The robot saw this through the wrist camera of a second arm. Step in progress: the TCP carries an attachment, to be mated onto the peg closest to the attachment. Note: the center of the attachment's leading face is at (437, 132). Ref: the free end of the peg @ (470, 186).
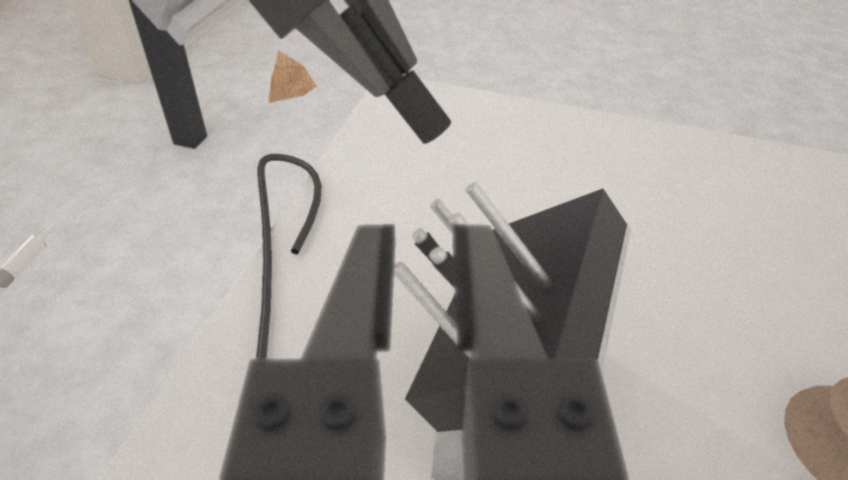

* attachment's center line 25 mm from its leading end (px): (396, 78)
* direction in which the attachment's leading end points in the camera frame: [0.61, 0.72, 0.35]
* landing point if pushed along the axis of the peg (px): (478, 185)
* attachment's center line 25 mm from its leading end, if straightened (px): (396, 78)
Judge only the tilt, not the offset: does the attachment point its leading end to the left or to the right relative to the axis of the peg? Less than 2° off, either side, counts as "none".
none
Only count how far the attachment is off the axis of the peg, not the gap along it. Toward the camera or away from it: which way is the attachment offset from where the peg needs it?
Toward
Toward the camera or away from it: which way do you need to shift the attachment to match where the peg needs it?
Away
